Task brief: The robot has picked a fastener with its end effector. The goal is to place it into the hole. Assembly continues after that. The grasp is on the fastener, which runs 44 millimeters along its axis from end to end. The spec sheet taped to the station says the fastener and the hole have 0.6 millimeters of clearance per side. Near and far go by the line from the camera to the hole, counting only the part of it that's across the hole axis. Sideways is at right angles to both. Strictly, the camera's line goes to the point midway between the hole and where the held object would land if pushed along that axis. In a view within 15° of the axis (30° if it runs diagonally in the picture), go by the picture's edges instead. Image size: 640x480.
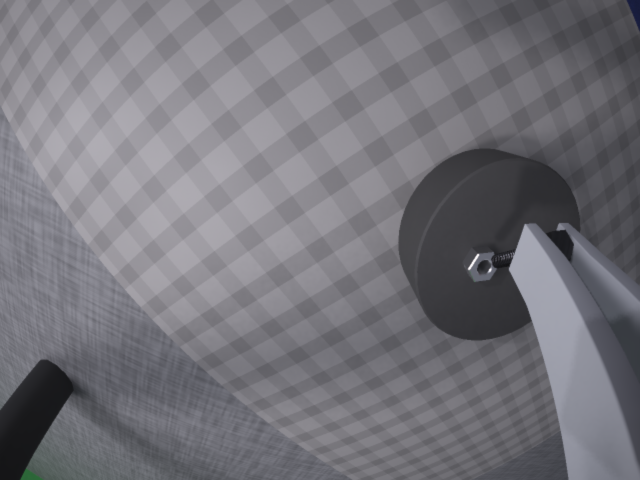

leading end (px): (496, 261)
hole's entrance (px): (484, 267)
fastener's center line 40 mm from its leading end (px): (556, 247)
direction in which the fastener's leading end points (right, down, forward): [0.03, 0.16, 0.99]
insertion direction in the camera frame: [-0.01, -0.38, 0.93]
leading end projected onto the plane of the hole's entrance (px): (486, 252)
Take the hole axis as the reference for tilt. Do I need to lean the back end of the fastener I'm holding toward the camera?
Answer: No.
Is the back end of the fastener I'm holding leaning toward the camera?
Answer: Yes.
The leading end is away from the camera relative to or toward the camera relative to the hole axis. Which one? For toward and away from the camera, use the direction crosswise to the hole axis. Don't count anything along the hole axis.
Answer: toward
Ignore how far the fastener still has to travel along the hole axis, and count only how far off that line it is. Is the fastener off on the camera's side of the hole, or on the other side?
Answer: the camera's side
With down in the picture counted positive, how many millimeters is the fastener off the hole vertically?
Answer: -5.6 mm
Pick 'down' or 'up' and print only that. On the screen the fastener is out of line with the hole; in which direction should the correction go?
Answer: down
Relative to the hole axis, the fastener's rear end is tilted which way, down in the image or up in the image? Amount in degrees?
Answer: up, 22.9°
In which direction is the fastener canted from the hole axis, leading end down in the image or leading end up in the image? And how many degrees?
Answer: down, 22.9°
